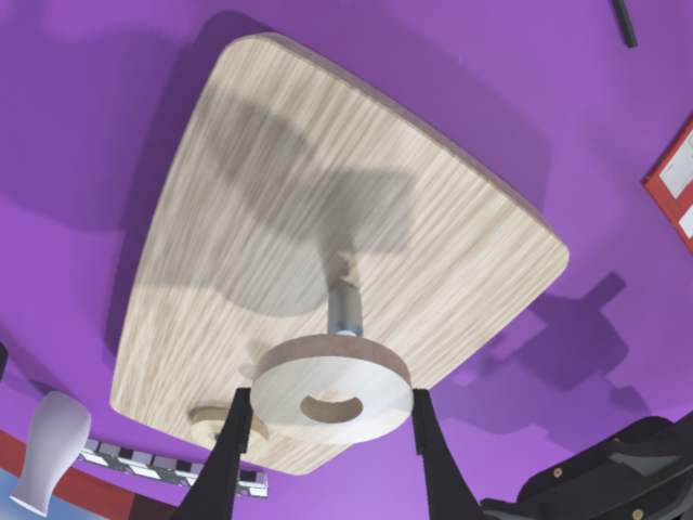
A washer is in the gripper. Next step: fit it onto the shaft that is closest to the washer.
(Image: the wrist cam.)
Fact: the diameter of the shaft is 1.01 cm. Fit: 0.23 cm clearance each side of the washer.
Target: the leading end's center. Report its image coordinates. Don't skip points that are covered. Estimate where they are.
(332, 385)

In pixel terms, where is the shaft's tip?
(345, 338)

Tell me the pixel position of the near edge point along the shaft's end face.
(345, 330)

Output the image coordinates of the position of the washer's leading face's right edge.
(409, 385)

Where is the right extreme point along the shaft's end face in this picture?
(356, 338)

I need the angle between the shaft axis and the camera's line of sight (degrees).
47.3

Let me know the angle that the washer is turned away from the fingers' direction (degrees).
0.0

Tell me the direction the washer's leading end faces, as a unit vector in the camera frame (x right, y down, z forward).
[0.00, -0.59, 0.80]

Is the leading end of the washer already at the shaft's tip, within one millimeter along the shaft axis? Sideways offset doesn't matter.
No

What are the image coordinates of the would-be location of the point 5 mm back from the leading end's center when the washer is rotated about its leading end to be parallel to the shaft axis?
(331, 402)

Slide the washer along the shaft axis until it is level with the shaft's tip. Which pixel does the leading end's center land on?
(333, 339)

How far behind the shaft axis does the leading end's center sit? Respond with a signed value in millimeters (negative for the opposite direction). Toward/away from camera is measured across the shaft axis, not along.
+0.3
